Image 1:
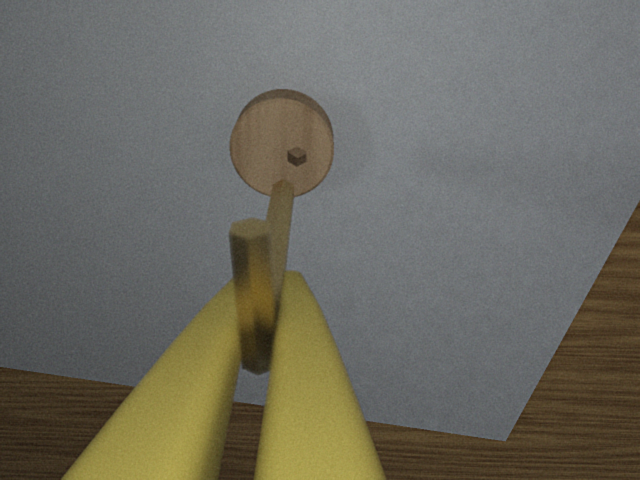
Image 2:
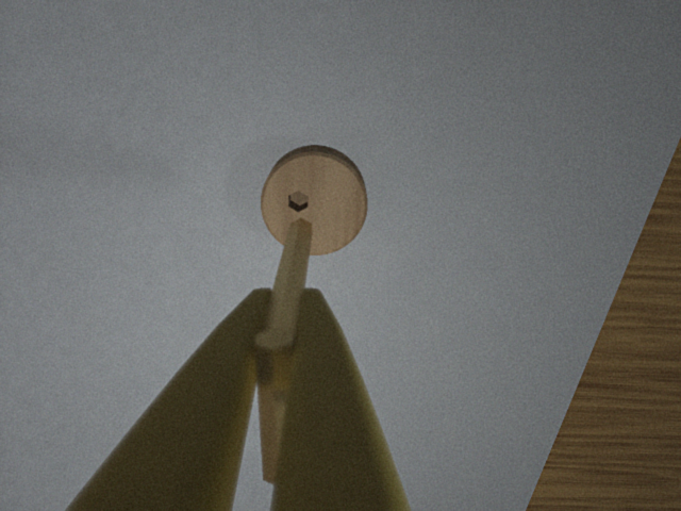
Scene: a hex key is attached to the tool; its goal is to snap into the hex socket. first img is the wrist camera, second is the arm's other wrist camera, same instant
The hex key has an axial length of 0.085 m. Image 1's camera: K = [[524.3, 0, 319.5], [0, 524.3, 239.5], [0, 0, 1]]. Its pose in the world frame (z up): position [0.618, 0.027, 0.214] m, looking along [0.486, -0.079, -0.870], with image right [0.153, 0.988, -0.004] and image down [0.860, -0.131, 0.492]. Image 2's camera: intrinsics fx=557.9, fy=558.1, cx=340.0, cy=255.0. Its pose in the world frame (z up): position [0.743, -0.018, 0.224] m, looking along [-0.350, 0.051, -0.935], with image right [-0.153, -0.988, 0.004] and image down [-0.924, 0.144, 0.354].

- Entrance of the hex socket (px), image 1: x=296, y=156
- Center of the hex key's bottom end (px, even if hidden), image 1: x=283, y=189
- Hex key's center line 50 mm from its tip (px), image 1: x=271, y=267
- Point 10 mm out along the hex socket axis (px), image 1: x=295, y=165
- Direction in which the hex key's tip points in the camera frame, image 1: [0.00, -0.49, 0.87]
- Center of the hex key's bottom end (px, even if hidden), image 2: x=301, y=228
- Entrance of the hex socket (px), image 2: x=298, y=201
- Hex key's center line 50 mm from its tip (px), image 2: x=288, y=292
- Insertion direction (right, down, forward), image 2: [0.00, -0.35, 0.94]
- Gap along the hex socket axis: 33 mm
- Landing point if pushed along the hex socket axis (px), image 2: x=306, y=202
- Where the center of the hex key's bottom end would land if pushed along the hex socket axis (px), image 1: x=289, y=155
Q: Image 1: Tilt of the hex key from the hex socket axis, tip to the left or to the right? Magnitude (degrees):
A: 0.0°
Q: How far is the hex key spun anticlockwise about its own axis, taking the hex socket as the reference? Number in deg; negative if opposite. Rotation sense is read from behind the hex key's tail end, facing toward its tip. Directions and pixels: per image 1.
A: 2.9
